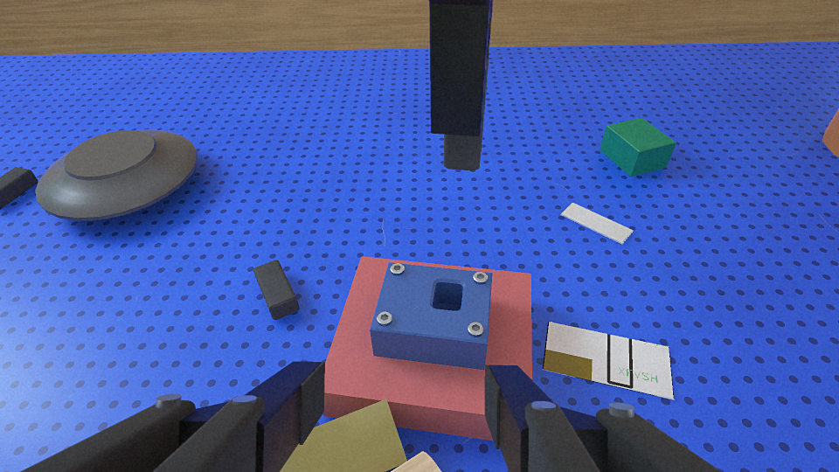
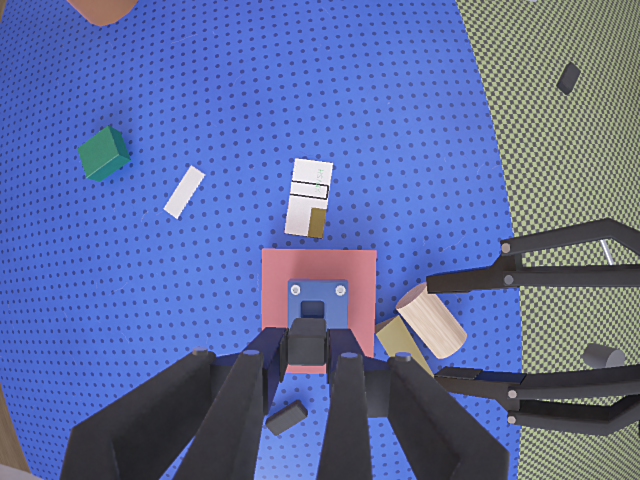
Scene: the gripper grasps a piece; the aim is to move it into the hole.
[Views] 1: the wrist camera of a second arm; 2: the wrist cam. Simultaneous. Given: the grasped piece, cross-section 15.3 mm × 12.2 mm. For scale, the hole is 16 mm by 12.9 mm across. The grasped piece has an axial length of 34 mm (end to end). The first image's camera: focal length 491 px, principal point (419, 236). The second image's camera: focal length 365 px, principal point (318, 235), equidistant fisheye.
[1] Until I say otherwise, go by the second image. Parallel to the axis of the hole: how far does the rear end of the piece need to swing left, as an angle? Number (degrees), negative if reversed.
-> 0
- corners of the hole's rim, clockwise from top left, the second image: (300, 300), (324, 301), (324, 320), (300, 319)
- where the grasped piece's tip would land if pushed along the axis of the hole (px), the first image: (455, 297)
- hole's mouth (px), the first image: (448, 294)
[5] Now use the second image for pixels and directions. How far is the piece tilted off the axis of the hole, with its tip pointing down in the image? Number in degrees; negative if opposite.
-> 0
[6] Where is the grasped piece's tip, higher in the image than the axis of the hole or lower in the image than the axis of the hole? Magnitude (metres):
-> 0.004 m higher
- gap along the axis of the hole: 0.075 m
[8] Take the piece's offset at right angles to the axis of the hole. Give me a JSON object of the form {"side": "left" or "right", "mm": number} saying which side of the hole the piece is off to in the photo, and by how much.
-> {"side": "right", "mm": 1}
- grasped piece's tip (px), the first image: (462, 158)
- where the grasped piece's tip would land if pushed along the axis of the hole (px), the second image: (314, 304)
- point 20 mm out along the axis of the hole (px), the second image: (311, 316)
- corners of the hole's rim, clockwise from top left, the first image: (436, 279), (463, 282), (460, 309), (431, 306)
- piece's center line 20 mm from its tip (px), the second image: (307, 341)
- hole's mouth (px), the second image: (312, 310)
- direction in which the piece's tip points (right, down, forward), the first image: [0.02, 0.73, 0.69]
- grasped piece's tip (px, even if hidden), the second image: (309, 330)
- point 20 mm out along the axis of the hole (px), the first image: (449, 264)
